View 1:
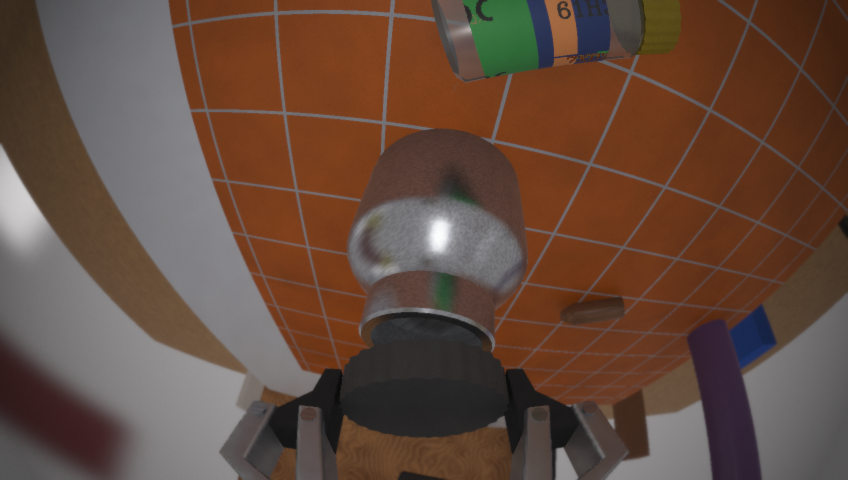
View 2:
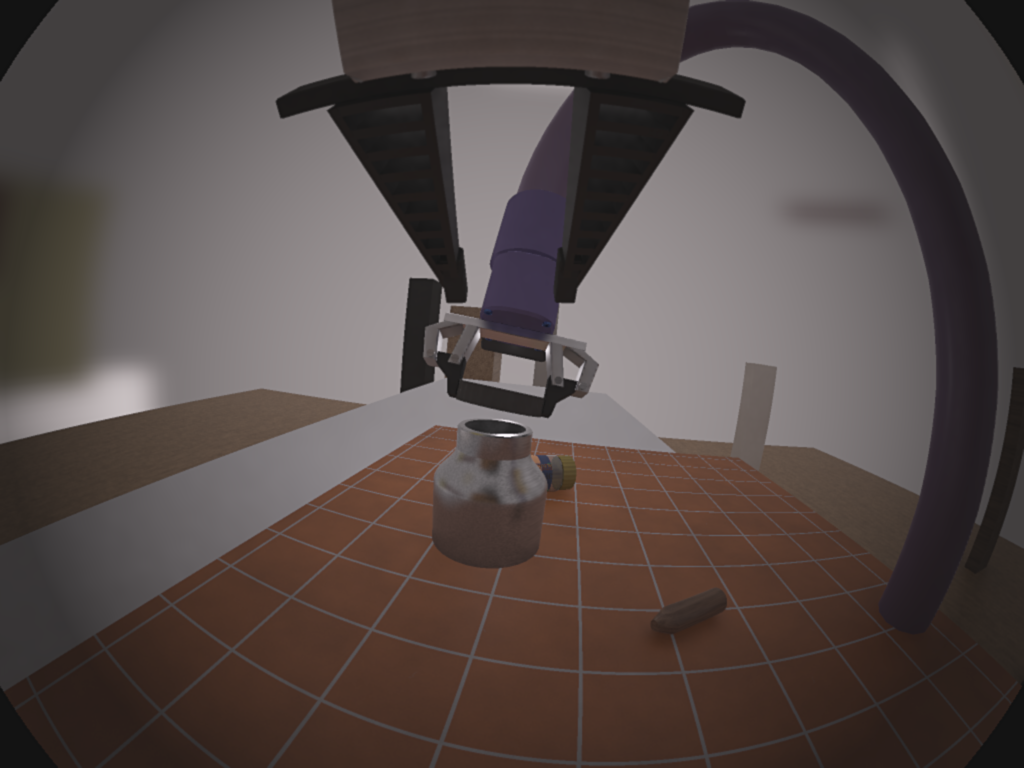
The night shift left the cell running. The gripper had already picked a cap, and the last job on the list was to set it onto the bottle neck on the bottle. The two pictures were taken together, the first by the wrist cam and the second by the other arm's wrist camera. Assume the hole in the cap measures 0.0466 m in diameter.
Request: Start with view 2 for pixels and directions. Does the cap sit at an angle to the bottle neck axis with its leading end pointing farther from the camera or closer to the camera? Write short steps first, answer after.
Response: If it were straight, the cap would be seen about 80° from end-on
It's seen about 87° from end-on
Its rear end leans 87 - 80 = 7° farther from the camera, so its leading end points closer to the camera
=> closer
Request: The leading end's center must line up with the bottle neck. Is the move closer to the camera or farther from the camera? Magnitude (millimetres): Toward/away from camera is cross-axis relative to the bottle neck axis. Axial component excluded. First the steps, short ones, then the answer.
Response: View 2: leading end at (498, 408), bottle neck at (495, 426)
View 1: leading end at (423, 381), bottle neck at (425, 345)
Let g be the gap along the axis, d the offset away from view 2's camera, and s the offset to the right in view 2
s ≈ 0.7 mm
In view 2 it looks 10.9 mm out along the axis: 0.97 g + 0.23 d = 10.9
In view 1 it looks 11.7 mm out along the axis: 0.91 g - 0.41 d - 0.04 s = 11.7
Solving: g = 11.8 mm, d = -2.4 mm
=> farther, 2.4 mm
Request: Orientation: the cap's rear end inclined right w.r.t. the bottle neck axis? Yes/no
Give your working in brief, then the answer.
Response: Leading end at (498, 408)
10 mm back along its center line: (501, 391)
If it were straight, that would be at (499, 391)
The difference has a component of 2.1 px right
At about 1.71 px/mm, that's 2.1 / 1.71 = 1.2 mm
Its rear end leans asin(1.2 / 10) = 7° that way, so its leading end points left
=> yes
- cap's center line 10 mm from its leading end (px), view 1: (423, 410)
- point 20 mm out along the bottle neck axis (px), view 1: (418, 403)
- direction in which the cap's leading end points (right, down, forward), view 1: [0.00, -0.63, 0.77]
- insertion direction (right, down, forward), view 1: [0.12, -0.73, 0.67]
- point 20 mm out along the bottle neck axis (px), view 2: (498, 393)
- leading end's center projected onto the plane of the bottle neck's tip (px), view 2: (496, 427)
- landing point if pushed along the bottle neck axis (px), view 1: (428, 348)
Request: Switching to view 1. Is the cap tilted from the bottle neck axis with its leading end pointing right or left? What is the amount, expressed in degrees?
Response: left, 6°
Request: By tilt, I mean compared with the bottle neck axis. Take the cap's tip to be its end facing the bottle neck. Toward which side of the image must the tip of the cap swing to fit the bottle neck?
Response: Right
